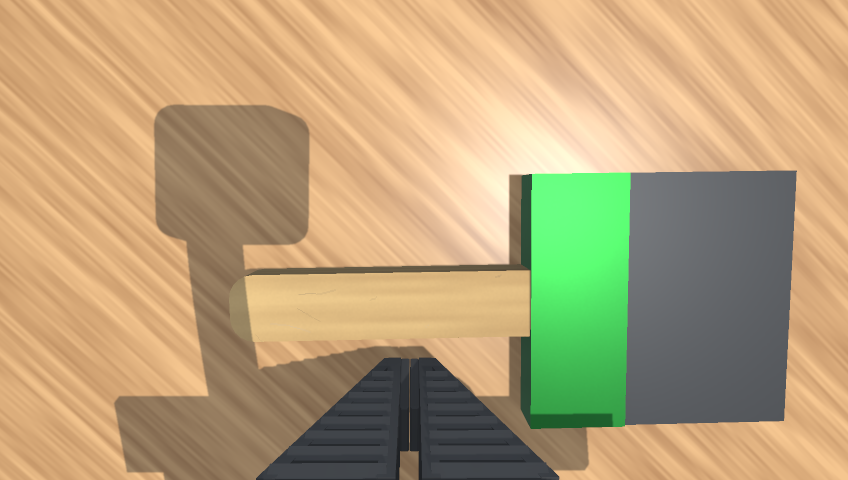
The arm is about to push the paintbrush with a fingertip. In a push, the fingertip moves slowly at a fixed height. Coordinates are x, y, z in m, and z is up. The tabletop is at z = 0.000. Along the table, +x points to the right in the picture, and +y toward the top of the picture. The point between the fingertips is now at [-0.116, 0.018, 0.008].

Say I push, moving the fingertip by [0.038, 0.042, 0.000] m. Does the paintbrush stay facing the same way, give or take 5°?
No.
